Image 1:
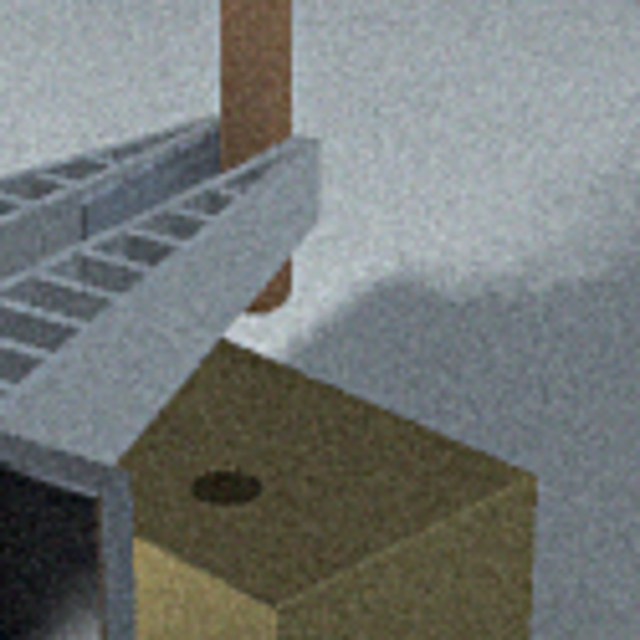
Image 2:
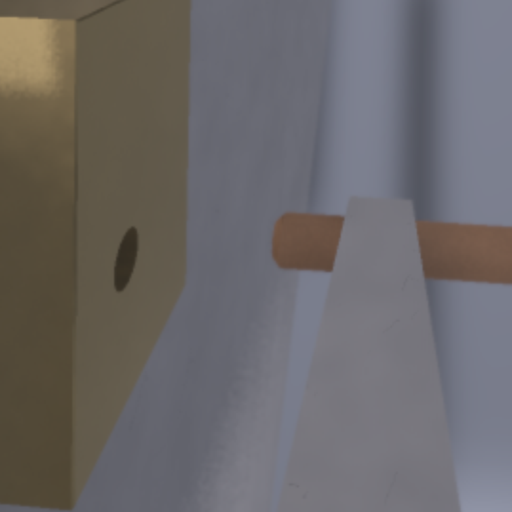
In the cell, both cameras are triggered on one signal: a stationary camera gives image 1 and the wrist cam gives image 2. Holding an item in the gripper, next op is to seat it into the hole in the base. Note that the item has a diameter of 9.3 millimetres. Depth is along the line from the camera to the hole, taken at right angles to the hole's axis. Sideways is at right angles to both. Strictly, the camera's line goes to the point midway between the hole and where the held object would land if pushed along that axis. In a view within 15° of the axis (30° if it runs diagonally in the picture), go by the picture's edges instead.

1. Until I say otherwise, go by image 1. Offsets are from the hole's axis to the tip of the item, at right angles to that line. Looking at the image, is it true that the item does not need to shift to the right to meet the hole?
Yes
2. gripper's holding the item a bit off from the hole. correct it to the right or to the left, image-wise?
to the left
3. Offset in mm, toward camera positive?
-5.6 mm
